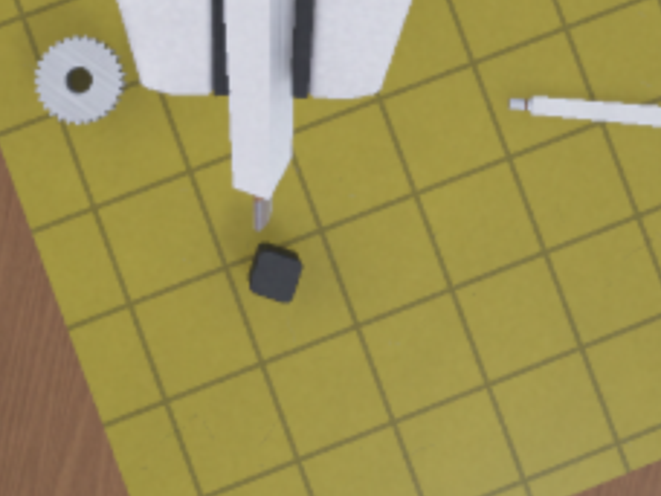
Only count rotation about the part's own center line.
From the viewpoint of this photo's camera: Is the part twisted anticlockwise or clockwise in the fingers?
Clockwise
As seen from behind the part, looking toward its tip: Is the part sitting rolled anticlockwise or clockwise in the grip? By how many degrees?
Clockwise, 22°
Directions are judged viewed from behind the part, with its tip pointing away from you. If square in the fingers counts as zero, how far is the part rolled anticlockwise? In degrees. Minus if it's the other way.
-22
